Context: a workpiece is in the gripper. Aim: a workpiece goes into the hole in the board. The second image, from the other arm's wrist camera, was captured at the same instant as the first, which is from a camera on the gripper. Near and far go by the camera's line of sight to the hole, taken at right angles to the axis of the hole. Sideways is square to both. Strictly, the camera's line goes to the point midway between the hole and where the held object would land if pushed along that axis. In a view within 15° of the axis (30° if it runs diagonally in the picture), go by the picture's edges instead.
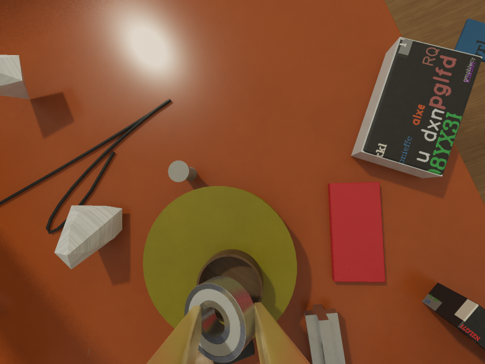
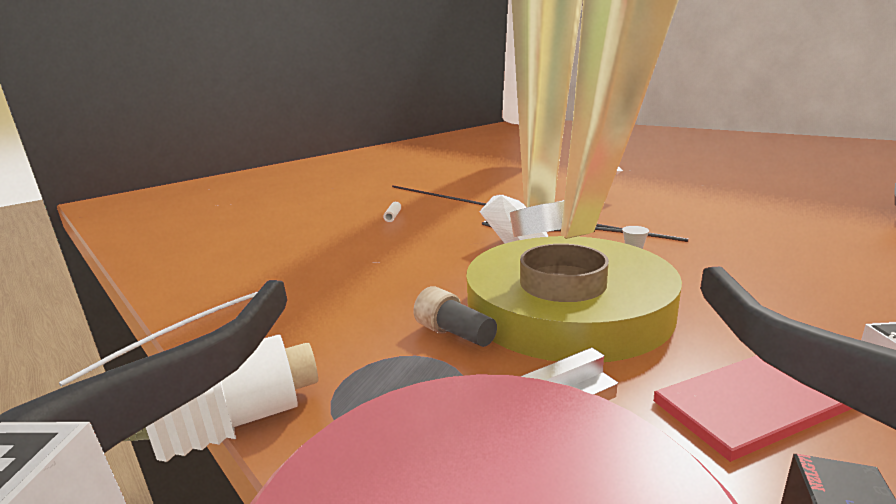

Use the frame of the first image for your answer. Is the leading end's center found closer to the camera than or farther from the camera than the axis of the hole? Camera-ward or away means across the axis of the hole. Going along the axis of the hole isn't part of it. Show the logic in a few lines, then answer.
The first image: leading end at [225, 311], hole at [229, 288]
The second image: leading end at [553, 230], hole at [563, 258]
Let g be the gap along the axis, d the offset away from the first image's camera, and s the offset to the right in the first image
s ≈ 3.1 mm
In the first image it looks 12.5 mm out along the axis: 0.41 g + 0.91 d - 0.02 s = 12.5
In the second image it looks 14.4 mm out along the axis: 0.92 g - 0.08 d - 0.37 s = 14.4
Solving: g = 17.4 mm, d = 6.0 mm
Final answer: Farther
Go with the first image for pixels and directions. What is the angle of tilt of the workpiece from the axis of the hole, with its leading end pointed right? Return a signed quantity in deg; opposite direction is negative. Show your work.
Leading end at [225, 311]
10 mm back along its center line: [215, 319]
If it were straight, that would be at [222, 320]
The difference has a component of 6.4 px left
At about 1.8 px/mm, that's 6.4 / 1.8 = 3.6 mm
Its rear end leans asin(3.6 / 10) = 21° that way, so its leading end points right
Final answer: 21
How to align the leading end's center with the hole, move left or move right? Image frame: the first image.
Left
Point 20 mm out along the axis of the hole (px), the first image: [223, 302]
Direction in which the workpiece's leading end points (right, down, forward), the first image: [0.48, 0.05, 0.88]
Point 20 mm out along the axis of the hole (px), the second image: [564, 222]
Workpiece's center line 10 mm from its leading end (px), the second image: [550, 211]
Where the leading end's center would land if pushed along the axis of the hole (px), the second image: [553, 261]
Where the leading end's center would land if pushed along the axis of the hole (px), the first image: [230, 298]
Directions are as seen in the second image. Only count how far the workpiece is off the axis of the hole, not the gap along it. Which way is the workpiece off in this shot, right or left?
It's off to the left.
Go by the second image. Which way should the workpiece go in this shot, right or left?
It should go right.
